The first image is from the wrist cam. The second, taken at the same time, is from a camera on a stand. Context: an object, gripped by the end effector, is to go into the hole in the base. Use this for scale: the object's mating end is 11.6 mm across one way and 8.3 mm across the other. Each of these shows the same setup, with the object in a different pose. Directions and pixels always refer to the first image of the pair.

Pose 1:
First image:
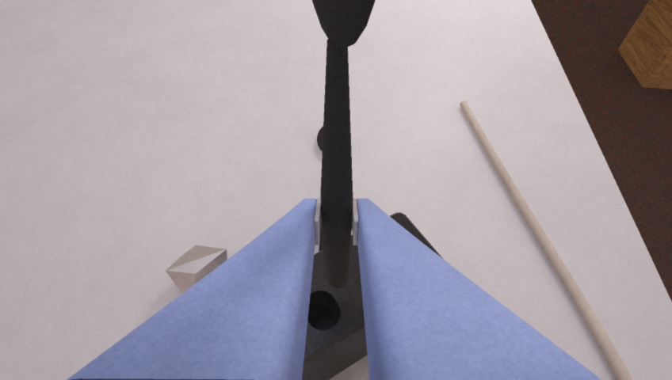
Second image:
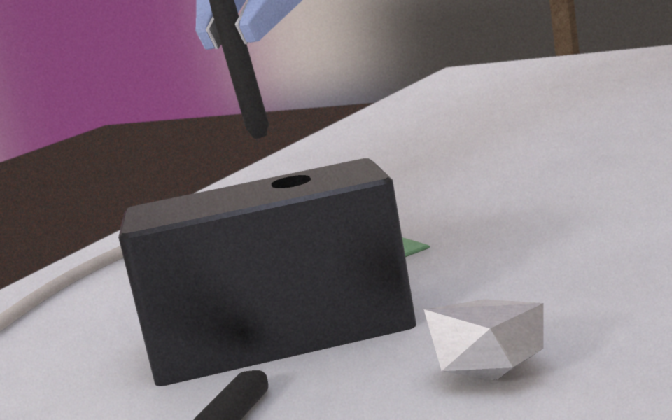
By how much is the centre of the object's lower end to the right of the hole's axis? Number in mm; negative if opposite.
7
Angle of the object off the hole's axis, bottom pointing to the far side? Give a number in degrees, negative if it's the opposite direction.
-8
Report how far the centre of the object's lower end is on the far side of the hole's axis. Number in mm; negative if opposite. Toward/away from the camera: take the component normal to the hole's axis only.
4
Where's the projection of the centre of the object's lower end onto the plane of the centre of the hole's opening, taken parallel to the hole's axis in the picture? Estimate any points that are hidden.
(336, 299)
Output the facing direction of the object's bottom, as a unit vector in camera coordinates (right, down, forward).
[0.00, 0.73, 0.68]
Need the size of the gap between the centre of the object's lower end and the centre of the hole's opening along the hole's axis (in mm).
19 mm

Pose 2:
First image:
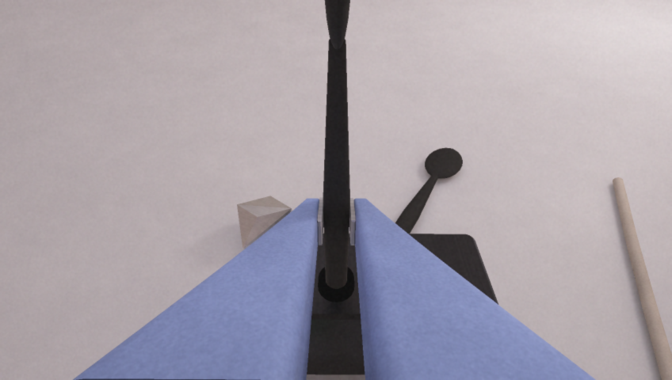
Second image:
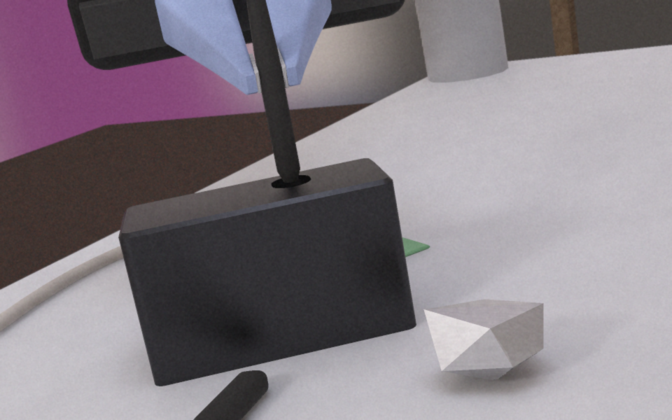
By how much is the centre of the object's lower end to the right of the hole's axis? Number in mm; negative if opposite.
0
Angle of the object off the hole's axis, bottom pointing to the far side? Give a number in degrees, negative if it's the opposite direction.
0
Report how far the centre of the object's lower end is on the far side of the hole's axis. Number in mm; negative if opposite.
0
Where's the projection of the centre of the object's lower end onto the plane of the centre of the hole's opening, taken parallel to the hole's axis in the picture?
(336, 281)
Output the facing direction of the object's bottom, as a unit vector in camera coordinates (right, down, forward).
[0.00, 0.73, 0.68]
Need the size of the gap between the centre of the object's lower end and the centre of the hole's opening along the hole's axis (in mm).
0 mm

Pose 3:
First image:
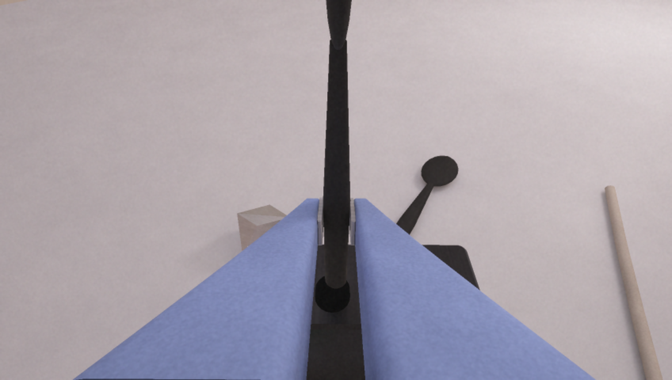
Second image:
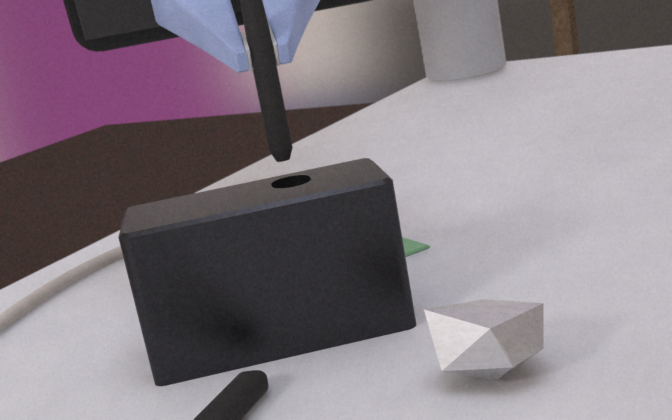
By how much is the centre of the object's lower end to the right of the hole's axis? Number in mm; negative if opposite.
1
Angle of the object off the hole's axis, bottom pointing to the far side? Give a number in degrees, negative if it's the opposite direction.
0
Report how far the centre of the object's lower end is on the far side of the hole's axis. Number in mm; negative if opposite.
0
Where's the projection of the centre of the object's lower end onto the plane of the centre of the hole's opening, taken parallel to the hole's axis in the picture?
(335, 292)
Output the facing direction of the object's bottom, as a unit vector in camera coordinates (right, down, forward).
[-0.01, 0.73, 0.68]
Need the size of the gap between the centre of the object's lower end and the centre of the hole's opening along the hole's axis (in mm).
9 mm

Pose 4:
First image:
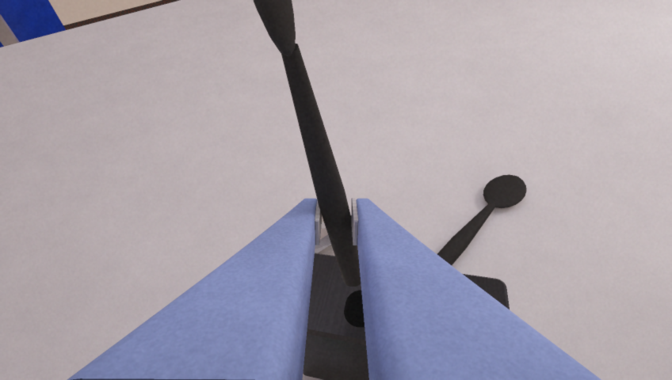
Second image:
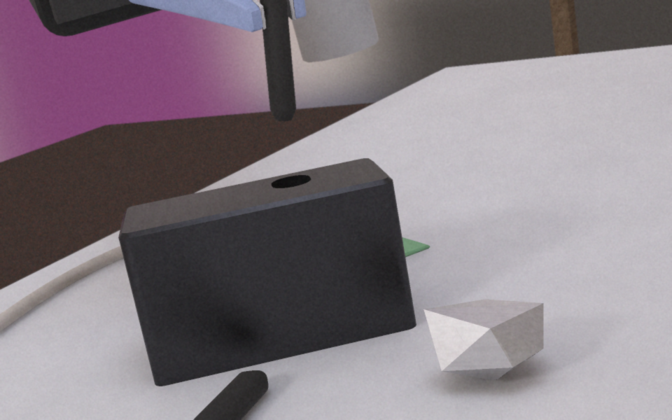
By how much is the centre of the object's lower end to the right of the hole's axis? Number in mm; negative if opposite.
-2
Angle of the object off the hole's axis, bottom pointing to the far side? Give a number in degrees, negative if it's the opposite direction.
0
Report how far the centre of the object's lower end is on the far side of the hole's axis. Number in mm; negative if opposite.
0
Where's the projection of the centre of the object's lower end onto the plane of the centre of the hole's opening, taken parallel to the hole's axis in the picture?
(357, 307)
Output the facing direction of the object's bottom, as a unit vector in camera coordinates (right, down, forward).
[0.19, 0.71, 0.68]
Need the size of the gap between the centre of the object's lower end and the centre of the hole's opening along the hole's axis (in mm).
23 mm

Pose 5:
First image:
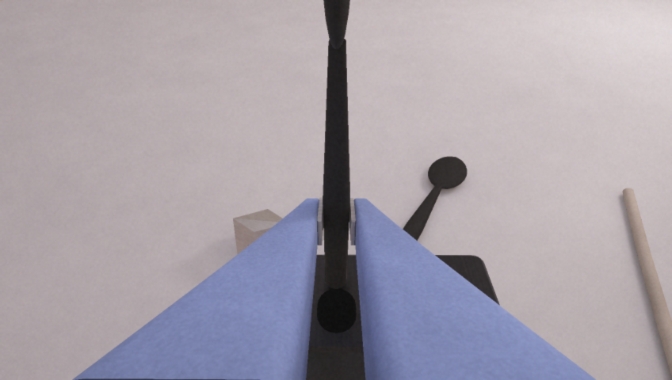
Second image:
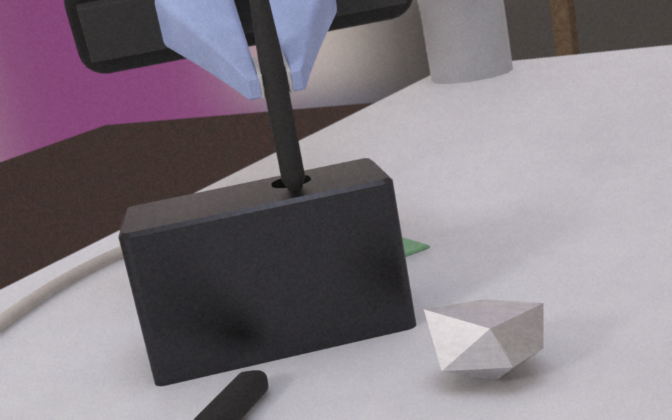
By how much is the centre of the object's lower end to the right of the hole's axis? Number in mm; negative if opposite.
0
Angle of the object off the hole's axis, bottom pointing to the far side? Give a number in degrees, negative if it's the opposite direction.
0
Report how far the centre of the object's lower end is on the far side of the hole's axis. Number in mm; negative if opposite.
12
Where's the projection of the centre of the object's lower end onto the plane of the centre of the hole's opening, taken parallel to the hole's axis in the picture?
(336, 281)
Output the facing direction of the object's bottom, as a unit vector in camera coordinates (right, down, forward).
[0.00, 0.73, 0.68]
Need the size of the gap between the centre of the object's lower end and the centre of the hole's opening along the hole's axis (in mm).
0 mm

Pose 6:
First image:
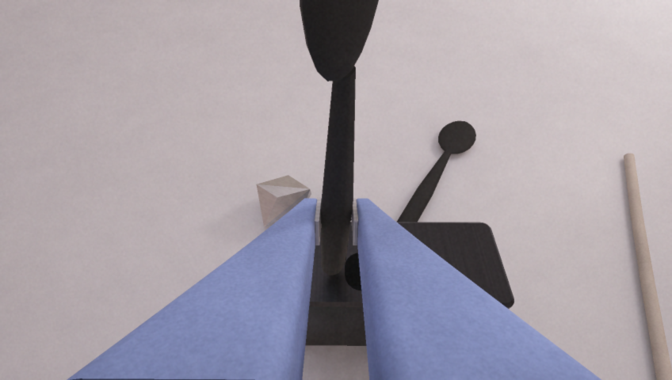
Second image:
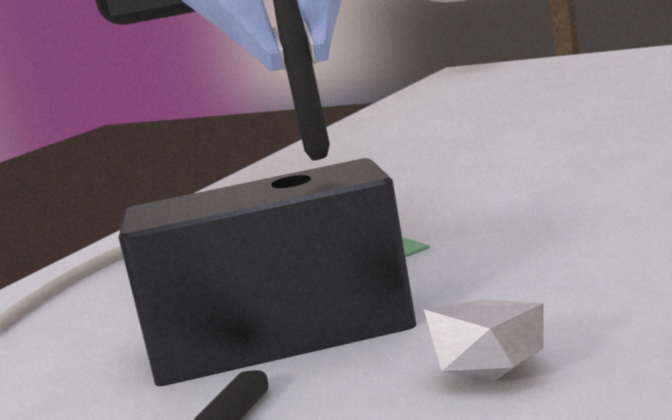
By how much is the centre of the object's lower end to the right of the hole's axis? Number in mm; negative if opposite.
-12
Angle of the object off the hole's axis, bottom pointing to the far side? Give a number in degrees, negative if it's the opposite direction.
3
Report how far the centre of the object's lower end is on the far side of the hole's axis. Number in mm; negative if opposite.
-2
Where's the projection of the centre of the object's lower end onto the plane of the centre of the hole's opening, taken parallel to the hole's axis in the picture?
(333, 272)
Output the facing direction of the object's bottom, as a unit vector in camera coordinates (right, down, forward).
[-0.03, 0.59, 0.81]
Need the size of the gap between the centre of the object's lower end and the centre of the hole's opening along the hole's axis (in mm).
6 mm
